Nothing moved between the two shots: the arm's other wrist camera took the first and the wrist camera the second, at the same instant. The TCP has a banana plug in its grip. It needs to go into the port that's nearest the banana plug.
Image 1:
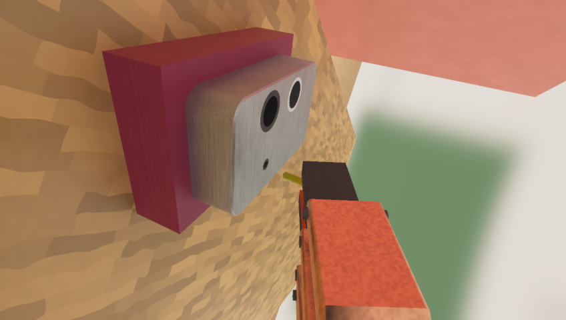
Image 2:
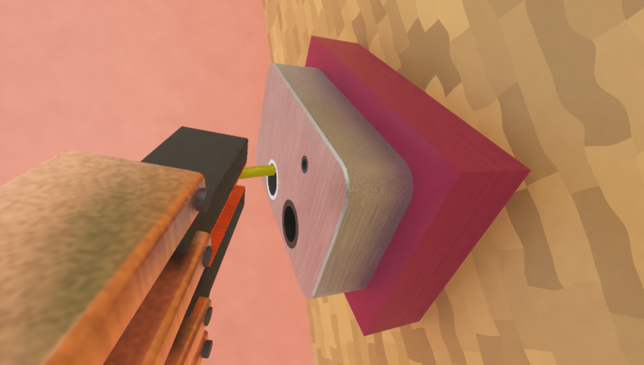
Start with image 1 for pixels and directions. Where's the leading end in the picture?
[283, 174]

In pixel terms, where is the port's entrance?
[265, 164]

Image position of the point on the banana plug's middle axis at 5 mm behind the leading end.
[291, 177]

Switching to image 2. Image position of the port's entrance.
[304, 164]

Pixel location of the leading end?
[274, 169]

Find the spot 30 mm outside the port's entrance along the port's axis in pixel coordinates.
[227, 165]

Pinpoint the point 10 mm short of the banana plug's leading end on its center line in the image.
[248, 172]

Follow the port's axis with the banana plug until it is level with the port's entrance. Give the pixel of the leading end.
[307, 169]

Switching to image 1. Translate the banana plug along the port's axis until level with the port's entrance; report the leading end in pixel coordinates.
[263, 167]

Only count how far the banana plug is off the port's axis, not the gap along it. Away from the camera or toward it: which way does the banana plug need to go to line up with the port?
away

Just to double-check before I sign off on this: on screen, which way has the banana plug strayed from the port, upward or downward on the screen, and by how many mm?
Downward, 2.1 mm

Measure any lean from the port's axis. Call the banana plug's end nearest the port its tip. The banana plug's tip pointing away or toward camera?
away

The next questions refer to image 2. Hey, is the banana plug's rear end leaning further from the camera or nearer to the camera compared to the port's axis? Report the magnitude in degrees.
Nearer, 3 degrees

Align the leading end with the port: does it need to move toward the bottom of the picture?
No

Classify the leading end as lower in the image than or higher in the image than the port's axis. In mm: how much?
Lower, 1.8 mm
